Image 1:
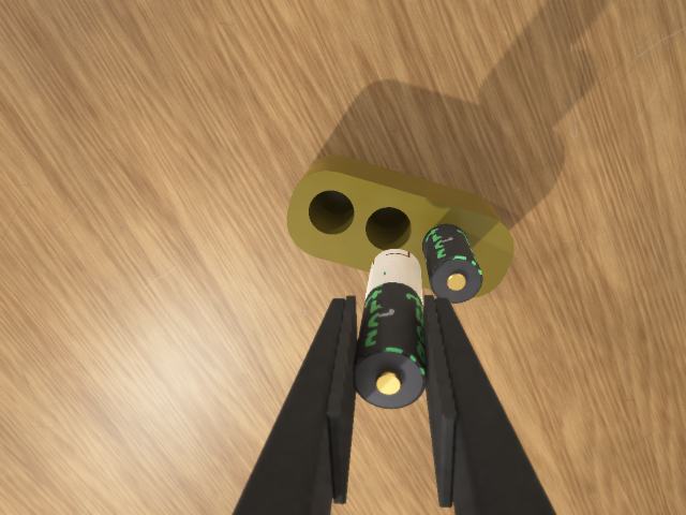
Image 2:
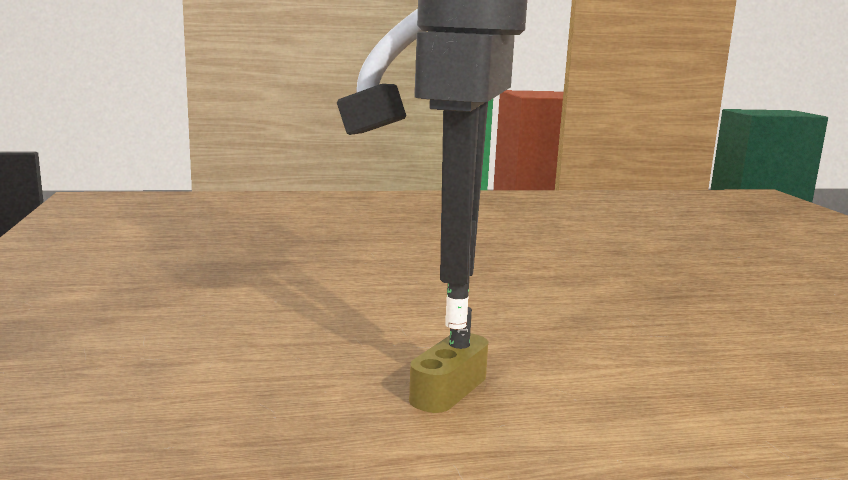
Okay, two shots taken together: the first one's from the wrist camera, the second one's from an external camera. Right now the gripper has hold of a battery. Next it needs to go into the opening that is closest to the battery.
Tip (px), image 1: (395, 271)
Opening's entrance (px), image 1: (388, 229)
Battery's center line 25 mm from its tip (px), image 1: (392, 314)
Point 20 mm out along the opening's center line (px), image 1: (388, 252)
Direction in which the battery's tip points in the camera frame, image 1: [0.12, -0.38, 0.92]
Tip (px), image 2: (455, 325)
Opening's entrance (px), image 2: (445, 353)
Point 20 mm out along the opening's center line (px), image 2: (447, 326)
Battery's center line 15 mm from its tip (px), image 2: (457, 304)
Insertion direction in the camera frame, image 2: [-0.04, 0.96, 0.28]
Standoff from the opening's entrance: 21.0 mm
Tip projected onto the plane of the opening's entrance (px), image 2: (454, 353)
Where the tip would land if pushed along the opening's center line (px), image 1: (394, 244)
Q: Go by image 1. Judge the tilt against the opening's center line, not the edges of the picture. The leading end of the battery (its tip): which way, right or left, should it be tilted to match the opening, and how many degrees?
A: Left, 3°
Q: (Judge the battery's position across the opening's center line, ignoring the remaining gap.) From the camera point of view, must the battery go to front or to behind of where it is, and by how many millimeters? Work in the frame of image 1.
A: To front, 5.4 mm
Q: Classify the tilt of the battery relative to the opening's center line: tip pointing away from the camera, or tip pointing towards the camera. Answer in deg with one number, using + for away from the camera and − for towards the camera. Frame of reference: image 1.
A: -1
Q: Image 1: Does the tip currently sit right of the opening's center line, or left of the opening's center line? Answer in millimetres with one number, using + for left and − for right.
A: -1.9
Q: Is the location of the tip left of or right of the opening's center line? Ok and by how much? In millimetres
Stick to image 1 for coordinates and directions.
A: 1.9 mm right
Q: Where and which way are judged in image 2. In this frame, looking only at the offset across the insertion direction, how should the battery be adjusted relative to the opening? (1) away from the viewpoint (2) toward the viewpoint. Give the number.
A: 2
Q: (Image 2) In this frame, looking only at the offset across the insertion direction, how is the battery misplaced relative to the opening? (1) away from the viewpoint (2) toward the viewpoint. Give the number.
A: 1
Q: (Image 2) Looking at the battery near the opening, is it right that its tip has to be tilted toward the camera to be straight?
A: Yes
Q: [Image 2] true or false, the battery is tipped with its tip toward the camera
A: false
